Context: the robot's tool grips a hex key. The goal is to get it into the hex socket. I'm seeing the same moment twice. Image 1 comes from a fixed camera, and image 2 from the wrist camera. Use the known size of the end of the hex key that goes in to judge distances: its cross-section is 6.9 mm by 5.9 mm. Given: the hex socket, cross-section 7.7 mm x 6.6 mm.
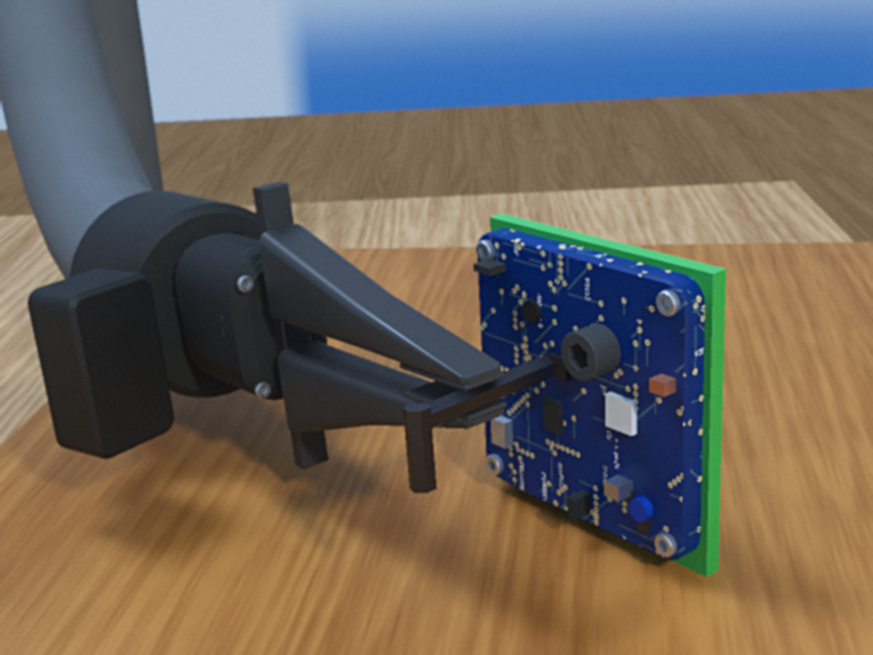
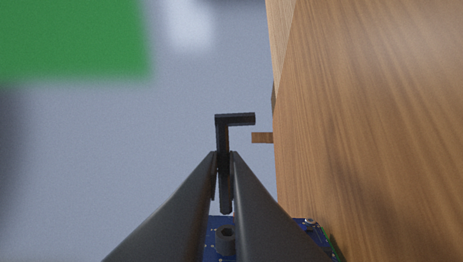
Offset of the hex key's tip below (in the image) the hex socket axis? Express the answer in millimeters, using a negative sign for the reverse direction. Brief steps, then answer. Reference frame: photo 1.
Tip at [547, 366], hex socket at [578, 357]
Gap along the axis ≈ 11.6 mm
Pushed straight in, it lands at [578, 354]
Its miss has a component of 2.0 px toward the top of the picture
Scale that way ≈ 3.71 px/mm
Offset = 2.0 / 3.71 = 0.5 mm
Final answer: -0.5
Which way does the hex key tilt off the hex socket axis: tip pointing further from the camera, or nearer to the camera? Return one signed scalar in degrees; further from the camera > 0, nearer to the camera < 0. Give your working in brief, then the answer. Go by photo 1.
If it were straight, the hex key would be seen about 50° from end-on
It's seen about 43° from end-on
Its rear end leans 50 - 43 = 7° nearer to the camera, so its tip points further from the camera
Final answer: 7
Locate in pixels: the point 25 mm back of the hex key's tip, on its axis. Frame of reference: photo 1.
[485, 392]
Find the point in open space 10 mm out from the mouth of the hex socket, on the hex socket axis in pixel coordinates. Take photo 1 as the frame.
[551, 367]
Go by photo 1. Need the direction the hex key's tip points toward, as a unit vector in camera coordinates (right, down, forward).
[0.69, -0.24, 0.69]
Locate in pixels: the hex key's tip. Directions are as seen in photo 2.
[226, 212]
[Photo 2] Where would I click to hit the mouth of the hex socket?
[227, 231]
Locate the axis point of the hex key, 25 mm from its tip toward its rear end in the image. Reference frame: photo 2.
[223, 166]
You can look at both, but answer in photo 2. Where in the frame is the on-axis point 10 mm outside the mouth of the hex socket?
[227, 215]
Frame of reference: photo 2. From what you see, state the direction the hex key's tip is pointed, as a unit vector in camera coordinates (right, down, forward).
[0.05, 0.99, 0.09]
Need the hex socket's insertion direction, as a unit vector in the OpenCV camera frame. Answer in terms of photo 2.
[0.01, 0.98, 0.22]
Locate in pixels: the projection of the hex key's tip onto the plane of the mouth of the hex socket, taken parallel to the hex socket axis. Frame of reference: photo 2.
[226, 231]
